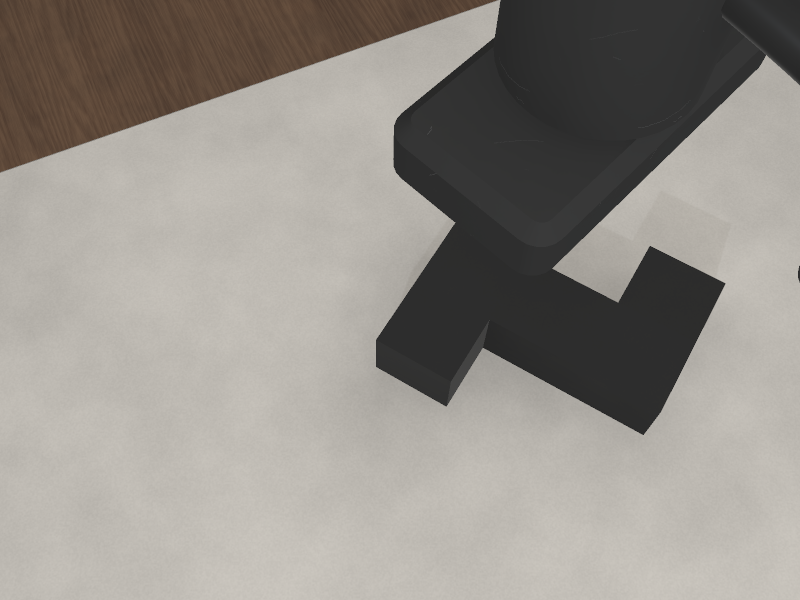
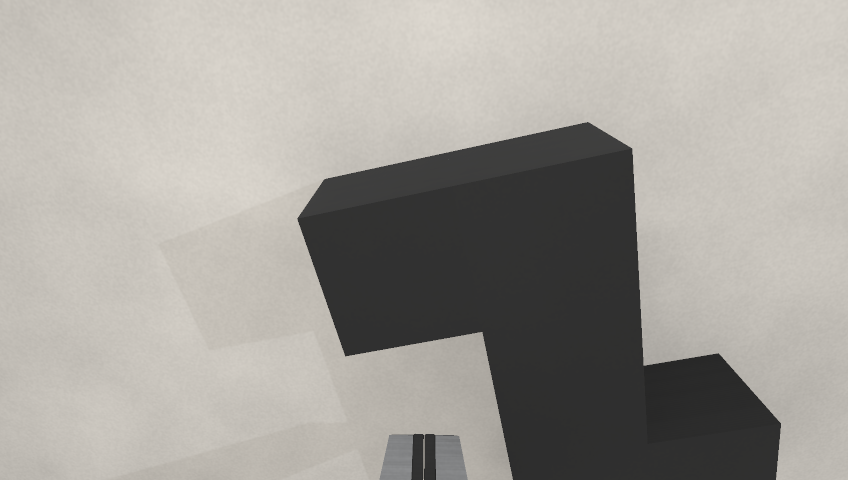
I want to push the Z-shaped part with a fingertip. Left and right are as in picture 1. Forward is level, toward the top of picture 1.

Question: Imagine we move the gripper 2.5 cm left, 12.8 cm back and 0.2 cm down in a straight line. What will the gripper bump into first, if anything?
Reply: The Z-shaped part
